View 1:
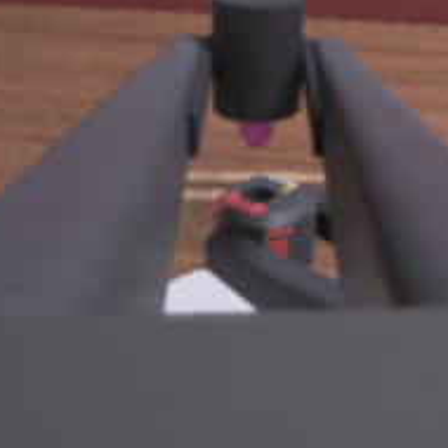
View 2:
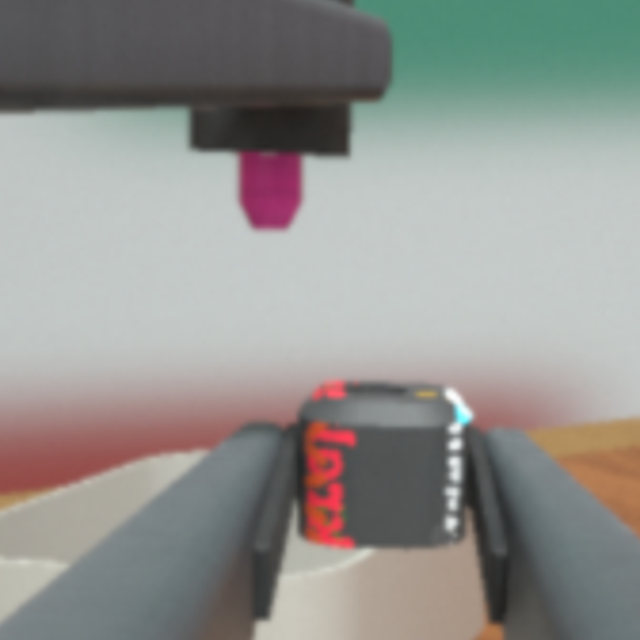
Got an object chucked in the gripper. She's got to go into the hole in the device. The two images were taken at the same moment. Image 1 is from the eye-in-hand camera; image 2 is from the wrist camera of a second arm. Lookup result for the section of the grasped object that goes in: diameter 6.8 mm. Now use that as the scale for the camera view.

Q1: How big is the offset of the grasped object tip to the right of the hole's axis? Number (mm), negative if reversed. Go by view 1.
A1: -0.5

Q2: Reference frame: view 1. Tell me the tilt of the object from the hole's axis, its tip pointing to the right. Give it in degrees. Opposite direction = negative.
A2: 0

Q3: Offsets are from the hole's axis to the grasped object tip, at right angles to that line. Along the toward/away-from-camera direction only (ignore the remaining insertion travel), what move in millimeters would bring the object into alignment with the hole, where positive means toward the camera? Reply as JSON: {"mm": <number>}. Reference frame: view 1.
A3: {"mm": -14.4}

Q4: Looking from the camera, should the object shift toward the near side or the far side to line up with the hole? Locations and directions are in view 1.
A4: Far side
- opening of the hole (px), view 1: (257, 194)
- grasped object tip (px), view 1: (255, 144)
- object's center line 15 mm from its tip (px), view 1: (257, 71)
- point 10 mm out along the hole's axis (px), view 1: (258, 152)
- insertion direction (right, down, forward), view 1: [-0.04, 0.94, 0.33]
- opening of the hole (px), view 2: (374, 389)
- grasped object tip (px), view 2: (269, 229)
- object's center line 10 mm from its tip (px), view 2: (270, 132)
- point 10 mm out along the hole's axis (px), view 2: (376, 303)
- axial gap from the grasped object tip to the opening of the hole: 18.2 mm
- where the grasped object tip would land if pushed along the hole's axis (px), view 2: (268, 399)
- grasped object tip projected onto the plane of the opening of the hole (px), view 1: (254, 227)
